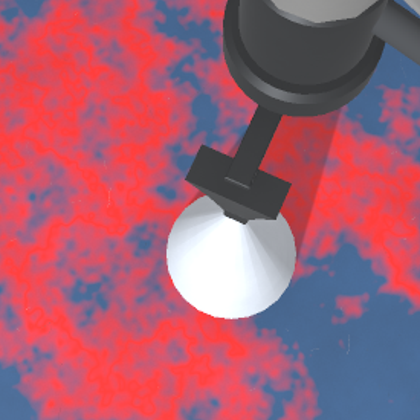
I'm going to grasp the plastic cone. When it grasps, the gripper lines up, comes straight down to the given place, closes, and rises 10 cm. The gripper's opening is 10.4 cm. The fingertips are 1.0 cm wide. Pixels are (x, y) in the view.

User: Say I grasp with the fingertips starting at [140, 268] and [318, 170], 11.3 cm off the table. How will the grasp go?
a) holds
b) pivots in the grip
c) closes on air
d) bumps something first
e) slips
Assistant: a
